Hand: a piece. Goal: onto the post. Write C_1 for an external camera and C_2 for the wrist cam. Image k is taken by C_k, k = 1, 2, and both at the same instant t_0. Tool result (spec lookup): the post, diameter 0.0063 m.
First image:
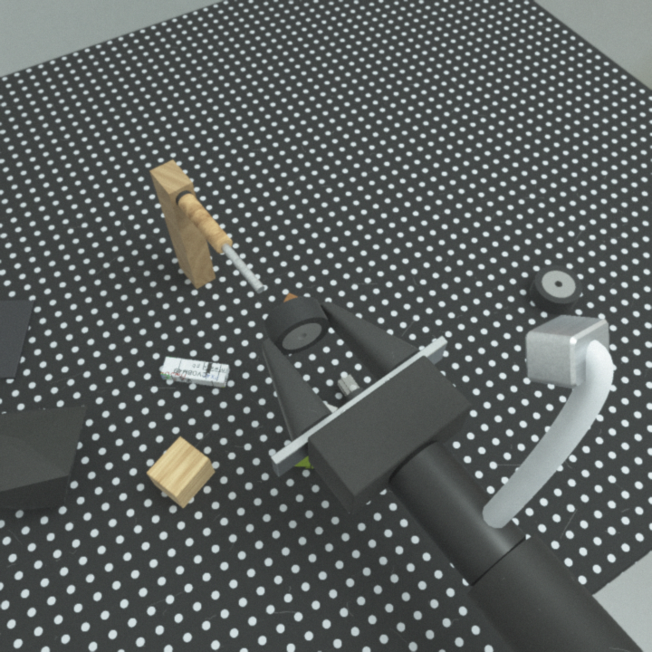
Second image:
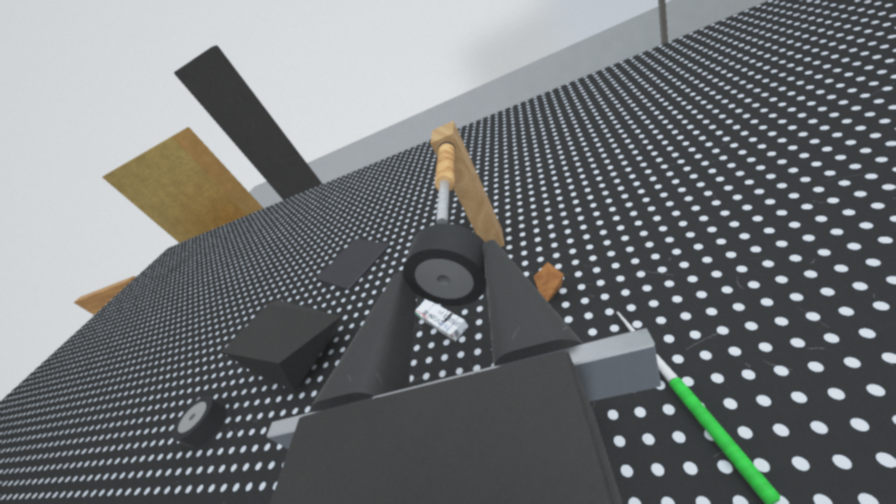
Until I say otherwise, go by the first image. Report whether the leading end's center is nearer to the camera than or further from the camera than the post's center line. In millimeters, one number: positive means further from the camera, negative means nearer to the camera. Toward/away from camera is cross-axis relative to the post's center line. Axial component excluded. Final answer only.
3.6
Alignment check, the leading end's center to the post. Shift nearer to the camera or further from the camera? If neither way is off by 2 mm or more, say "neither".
Nearer
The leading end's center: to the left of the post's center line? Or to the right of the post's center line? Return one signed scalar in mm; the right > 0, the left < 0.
4.3
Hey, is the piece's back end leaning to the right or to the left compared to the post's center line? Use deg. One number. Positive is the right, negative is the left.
-11
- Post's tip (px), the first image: [261, 289]
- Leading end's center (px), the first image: [290, 315]
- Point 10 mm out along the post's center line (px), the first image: [269, 299]
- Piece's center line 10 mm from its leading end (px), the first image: [297, 326]
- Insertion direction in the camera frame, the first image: [-0.60, -0.68, 0.42]
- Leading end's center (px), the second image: [450, 253]
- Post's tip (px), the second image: [441, 222]
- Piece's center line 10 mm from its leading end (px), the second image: [447, 267]
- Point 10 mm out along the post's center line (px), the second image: [441, 233]
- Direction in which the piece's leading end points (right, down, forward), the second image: [0.18, -0.69, 0.70]
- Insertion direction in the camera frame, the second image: [0.02, -0.63, 0.78]
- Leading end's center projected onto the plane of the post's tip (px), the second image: [451, 222]
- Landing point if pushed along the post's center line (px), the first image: [267, 287]
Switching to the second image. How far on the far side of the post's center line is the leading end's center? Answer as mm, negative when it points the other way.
-0.5
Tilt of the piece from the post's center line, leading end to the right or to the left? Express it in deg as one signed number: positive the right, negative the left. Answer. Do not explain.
9
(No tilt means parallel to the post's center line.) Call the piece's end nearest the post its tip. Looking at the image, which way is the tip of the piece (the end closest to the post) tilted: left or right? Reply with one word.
right
